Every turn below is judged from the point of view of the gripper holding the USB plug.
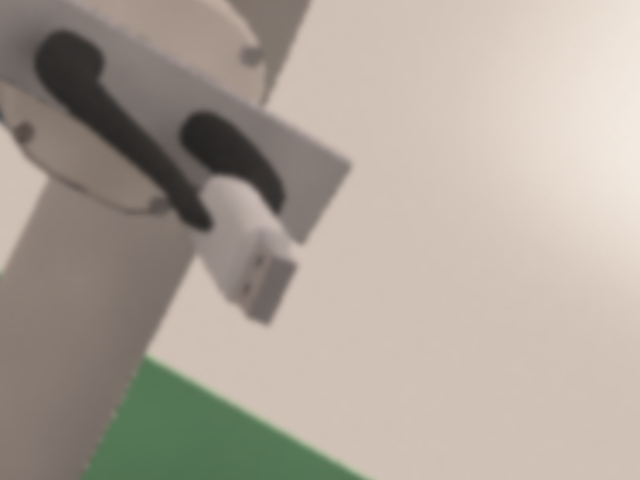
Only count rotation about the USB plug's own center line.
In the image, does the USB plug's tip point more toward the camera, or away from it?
Toward
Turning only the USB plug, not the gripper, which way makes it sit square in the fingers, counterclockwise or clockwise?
Counterclockwise
